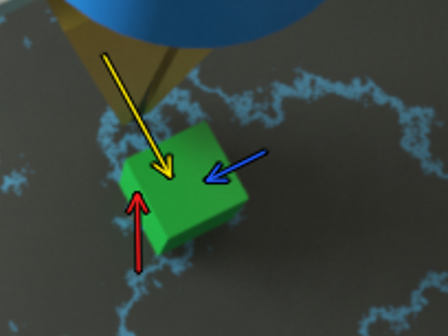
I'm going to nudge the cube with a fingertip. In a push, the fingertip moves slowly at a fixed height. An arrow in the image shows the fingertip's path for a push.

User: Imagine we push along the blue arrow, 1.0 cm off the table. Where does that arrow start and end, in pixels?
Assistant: From (264, 151) to (207, 180)

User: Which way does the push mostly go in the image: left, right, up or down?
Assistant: left

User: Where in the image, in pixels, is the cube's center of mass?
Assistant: (180, 190)

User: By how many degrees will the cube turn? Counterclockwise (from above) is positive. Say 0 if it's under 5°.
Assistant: 0
